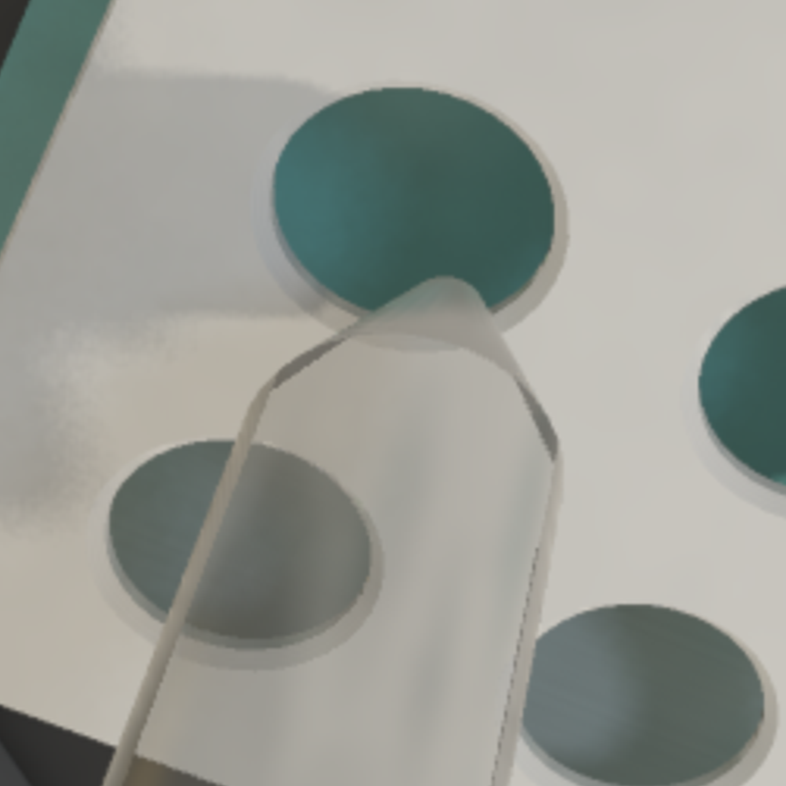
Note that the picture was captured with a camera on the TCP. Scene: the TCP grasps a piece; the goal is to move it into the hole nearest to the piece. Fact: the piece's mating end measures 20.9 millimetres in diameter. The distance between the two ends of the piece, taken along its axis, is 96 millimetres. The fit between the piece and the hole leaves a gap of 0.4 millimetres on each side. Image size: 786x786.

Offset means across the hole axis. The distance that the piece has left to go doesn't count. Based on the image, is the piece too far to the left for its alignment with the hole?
No

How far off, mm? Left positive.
-4.4 mm

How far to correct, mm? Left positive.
4.4 mm

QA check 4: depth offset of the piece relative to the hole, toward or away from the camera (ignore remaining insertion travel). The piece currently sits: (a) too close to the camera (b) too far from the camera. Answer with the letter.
a
